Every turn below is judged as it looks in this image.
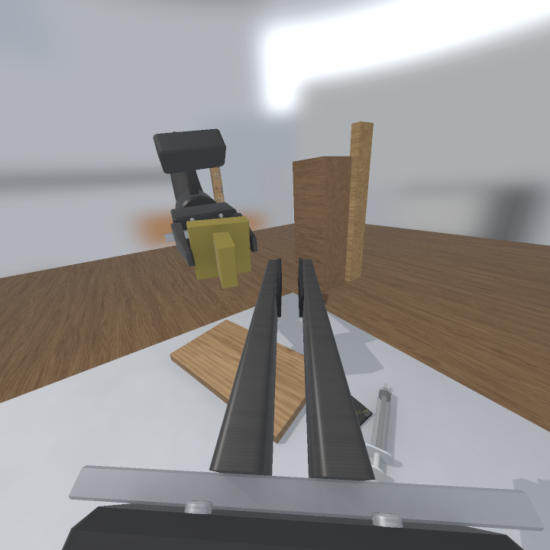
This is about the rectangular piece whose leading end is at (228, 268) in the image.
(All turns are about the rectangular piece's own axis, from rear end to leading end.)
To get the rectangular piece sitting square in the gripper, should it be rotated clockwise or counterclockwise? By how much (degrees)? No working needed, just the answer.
Counterclockwise, 3°

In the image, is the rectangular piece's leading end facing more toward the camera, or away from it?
Toward

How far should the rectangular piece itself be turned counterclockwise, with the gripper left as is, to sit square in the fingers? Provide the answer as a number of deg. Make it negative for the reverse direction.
3
